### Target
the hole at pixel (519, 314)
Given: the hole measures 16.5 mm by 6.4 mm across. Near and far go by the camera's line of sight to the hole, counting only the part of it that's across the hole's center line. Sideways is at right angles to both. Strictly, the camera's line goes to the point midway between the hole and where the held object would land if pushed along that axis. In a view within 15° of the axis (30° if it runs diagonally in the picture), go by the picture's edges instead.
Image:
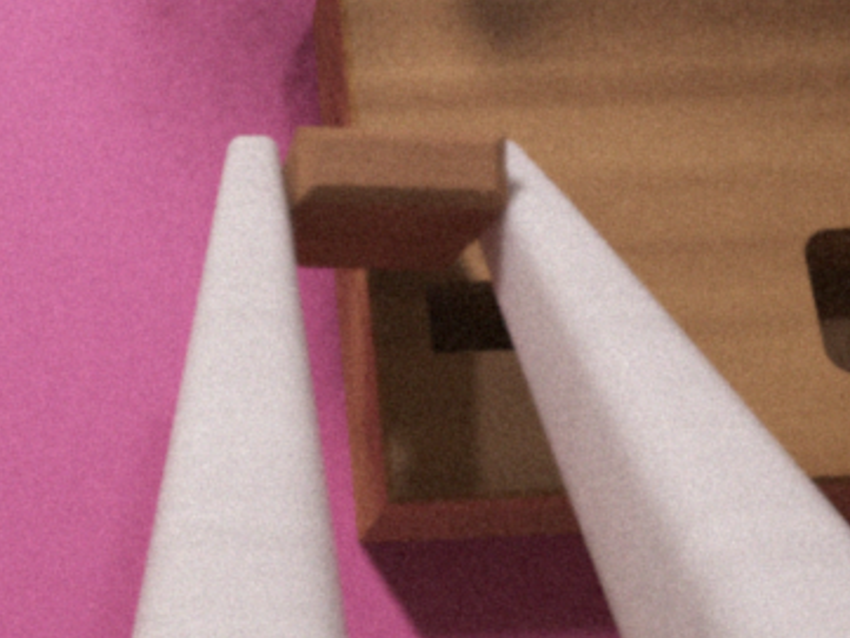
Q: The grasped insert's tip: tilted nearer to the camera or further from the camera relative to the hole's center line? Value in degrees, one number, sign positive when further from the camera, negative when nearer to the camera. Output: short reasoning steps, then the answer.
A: Tip at (353, 239)
30 mm back along its center line: (399, 171)
If it were straight, that would be at (389, 132)
The difference has a component of 28.2 px nearer to the camera
At about 12.53 px/mm, that's 28.2 / 12.53 = 2.3 mm
Its top leans asin(2.3 / 30) = 4° that way, so its tip points further from the camera
Answer: +4
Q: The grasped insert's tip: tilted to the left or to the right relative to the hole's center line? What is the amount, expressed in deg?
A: 4 degrees left
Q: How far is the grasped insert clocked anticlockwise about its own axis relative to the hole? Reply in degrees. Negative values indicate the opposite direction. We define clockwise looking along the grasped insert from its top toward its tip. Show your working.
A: Across its tip, its midline runs from (279, 237) to (427, 241)
Matched to the hole, that would run from (279, 242) to (427, 236)
So it's rolled about 4° clockwise
Answer: -4
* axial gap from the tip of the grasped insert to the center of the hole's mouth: 2.3 mm
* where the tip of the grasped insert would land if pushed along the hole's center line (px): (351, 246)
